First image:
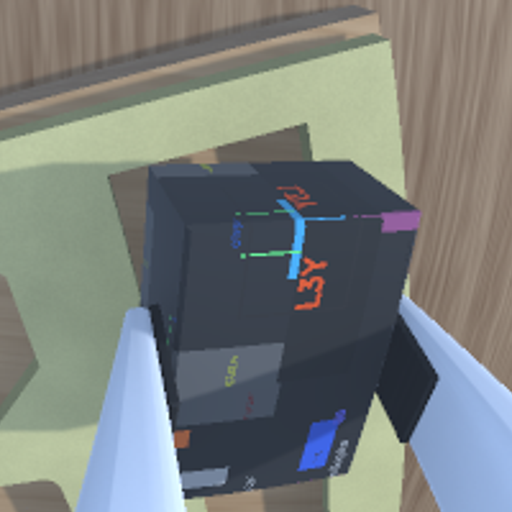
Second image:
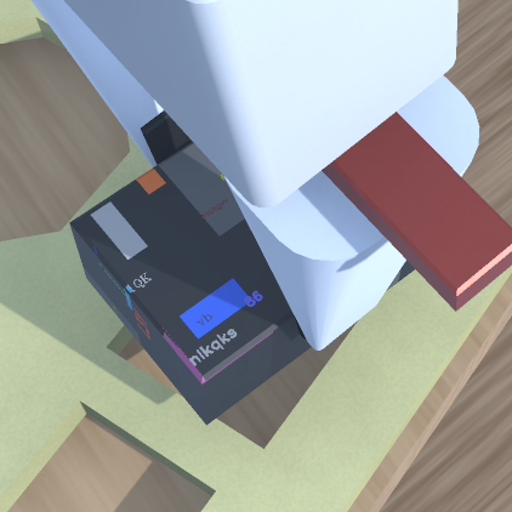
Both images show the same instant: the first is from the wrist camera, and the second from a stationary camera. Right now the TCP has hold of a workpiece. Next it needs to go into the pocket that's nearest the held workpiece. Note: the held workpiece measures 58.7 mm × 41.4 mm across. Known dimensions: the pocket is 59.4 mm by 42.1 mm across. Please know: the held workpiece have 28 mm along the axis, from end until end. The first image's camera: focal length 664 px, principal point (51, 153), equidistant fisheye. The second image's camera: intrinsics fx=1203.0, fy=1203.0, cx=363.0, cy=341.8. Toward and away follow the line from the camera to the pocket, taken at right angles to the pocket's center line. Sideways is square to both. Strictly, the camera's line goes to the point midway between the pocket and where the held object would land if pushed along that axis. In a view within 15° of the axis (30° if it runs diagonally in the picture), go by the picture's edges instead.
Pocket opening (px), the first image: (233, 273)
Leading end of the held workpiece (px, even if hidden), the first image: (237, 295)
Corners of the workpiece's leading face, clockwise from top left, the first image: (151, 167), (343, 162), (299, 392), (134, 410)
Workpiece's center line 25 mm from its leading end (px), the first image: (279, 366)
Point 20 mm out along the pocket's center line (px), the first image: (255, 325)
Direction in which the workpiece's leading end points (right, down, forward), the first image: [-0.06, -0.31, 0.95]
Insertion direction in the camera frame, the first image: [0.03, -0.34, 0.94]
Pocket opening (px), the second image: (264, 293)
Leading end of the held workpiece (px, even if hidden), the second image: (256, 273)
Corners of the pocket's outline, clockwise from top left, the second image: (264, 154), (416, 241), (263, 449), (106, 347)
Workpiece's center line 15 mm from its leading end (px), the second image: (257, 243)
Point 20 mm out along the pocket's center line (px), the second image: (257, 250)
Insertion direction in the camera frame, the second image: [-0.01, 0.41, 0.91]
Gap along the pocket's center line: 8.6 mm
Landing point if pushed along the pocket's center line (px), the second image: (259, 291)
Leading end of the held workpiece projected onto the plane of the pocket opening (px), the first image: (228, 274)
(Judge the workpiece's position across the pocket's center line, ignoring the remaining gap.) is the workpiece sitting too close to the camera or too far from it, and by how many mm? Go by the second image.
too far from the camera, 0.8 mm
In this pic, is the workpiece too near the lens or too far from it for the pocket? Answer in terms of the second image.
Too far
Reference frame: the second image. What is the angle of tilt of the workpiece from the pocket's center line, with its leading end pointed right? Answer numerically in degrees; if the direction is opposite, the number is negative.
-4
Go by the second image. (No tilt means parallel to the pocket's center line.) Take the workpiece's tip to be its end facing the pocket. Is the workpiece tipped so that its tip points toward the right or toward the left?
Its tip points toward the left.
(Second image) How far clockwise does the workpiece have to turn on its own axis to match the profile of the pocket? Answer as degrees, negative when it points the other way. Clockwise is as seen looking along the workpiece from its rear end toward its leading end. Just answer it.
-16
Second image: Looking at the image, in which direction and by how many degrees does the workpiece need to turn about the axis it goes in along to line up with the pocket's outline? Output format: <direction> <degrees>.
counterclockwise 16
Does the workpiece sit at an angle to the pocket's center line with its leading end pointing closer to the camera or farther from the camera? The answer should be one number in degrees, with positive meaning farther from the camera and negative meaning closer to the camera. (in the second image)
4
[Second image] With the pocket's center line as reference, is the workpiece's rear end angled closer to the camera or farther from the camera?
Closer
